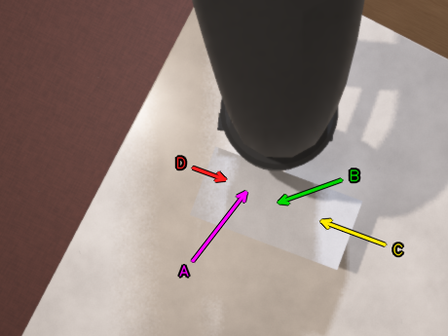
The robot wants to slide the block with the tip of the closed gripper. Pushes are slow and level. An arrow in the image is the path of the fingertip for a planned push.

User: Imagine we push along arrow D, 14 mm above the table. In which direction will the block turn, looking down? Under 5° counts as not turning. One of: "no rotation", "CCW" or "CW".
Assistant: no rotation
